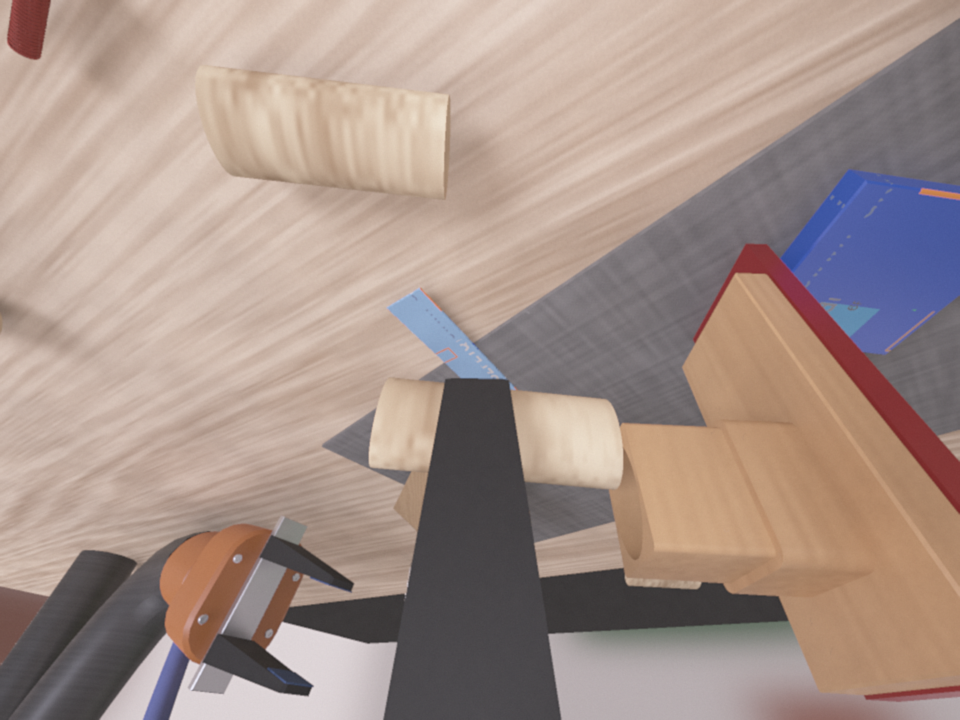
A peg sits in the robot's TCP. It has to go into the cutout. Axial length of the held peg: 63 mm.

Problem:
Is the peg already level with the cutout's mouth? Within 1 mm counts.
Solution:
Yes
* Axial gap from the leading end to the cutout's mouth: 0.9 mm
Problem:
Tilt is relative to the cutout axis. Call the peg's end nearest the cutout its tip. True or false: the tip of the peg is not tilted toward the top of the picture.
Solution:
True
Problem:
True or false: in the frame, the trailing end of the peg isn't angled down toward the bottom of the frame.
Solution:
True
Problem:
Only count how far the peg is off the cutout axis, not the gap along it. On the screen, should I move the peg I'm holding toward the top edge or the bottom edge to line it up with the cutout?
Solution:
bottom
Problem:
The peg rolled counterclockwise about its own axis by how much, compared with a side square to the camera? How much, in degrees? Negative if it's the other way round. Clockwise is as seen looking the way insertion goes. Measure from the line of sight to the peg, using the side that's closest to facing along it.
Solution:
+35.1
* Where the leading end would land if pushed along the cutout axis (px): [611, 441]
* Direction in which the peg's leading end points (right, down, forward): [0.99, 0.10, 0.04]
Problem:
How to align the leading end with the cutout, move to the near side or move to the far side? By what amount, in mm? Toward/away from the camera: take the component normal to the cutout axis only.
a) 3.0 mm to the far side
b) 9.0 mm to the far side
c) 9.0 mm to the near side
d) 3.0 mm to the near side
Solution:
c
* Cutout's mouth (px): [624, 497]
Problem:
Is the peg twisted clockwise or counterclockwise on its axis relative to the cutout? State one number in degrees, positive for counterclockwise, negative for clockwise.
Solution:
+1.3
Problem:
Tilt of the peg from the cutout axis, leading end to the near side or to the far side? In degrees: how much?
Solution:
Far side, 4.4°
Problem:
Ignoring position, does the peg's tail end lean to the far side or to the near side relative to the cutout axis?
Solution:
Near side
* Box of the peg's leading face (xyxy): [595, 399, 623, 489]
